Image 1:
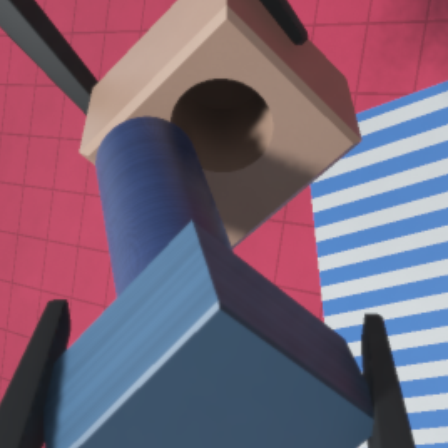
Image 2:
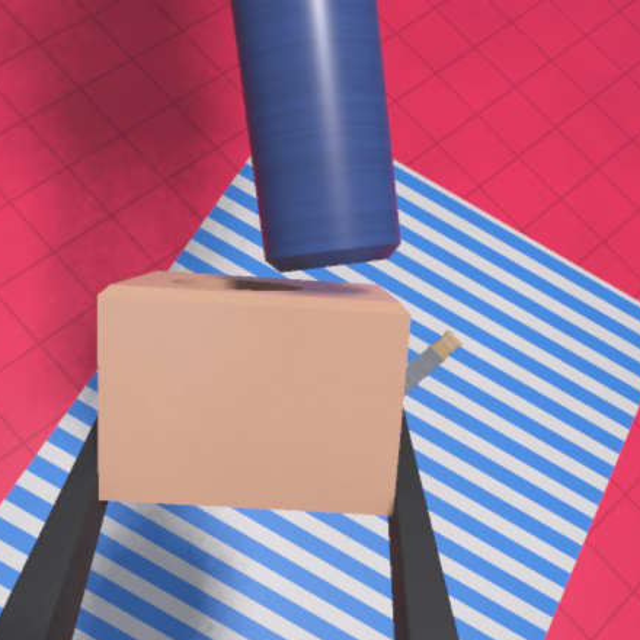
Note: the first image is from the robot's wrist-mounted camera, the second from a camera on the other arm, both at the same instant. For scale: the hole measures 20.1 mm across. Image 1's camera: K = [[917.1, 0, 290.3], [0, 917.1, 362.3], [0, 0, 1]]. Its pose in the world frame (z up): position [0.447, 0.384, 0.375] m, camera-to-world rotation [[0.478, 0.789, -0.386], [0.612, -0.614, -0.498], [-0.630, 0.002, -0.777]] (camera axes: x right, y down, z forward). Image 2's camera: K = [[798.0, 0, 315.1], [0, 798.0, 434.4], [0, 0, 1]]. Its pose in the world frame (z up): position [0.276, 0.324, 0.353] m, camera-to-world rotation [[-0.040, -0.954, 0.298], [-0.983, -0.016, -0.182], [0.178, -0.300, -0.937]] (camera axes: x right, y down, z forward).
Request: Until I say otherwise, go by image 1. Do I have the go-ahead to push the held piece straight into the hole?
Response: No. Swing the held piece's tail end 9° to the left and 6° further from the camera, pivoting on its tip. Move the held piece 14.5 mm to the right and 6.3 mm nearer to the camera. Then push it straight in.
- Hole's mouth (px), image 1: (221, 127)
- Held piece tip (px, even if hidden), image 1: (145, 160)
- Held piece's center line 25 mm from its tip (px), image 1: (161, 220)
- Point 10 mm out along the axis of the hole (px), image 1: (222, 152)
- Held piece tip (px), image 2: (334, 266)
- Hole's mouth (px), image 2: (238, 284)
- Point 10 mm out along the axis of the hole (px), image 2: (240, 216)
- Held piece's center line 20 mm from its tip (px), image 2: (317, 119)
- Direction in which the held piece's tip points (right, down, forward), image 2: [0.12, 0.97, 0.20]
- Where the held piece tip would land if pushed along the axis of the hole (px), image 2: (332, 294)
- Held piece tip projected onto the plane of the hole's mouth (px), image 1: (146, 150)
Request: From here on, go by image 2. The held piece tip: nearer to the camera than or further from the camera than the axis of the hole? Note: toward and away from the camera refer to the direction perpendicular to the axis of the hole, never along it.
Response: Nearer
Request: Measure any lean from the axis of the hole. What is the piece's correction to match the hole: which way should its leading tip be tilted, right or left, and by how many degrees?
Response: Left, 11 degrees
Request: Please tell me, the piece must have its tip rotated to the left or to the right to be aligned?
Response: To the left.
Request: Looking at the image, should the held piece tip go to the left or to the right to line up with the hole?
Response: Left
